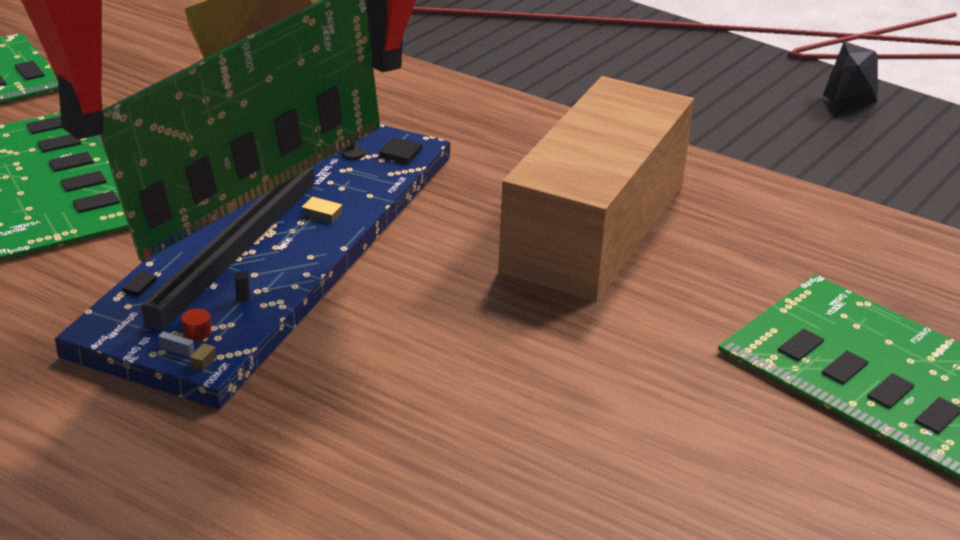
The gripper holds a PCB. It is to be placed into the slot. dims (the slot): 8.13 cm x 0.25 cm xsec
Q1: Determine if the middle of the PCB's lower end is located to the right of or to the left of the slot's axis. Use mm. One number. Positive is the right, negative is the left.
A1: 9.5
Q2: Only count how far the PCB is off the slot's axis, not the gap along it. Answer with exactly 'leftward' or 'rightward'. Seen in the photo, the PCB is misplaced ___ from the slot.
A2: rightward
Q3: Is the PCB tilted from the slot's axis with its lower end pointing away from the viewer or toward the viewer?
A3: away
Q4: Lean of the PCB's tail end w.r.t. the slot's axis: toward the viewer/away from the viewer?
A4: toward
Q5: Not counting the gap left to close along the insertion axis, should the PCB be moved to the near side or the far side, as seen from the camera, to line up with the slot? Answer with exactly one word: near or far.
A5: far
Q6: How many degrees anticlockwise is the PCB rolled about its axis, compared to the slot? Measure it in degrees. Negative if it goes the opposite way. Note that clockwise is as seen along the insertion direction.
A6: -26
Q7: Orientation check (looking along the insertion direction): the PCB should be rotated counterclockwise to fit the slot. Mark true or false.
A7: True
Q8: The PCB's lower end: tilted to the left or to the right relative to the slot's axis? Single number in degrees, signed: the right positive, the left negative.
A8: 6
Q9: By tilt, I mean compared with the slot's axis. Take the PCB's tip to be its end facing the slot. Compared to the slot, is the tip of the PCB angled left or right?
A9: Right.
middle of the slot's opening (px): (234, 229)
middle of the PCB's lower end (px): (265, 191)
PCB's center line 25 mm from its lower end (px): (250, 122)
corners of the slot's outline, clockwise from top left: (152, 300), (297, 167), (304, 169), (159, 302)
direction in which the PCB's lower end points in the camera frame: [0.04, 0.69, 0.72]
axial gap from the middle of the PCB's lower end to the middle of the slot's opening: 18.9 mm
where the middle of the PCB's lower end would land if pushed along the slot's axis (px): (268, 247)
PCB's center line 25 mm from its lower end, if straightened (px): (259, 111)
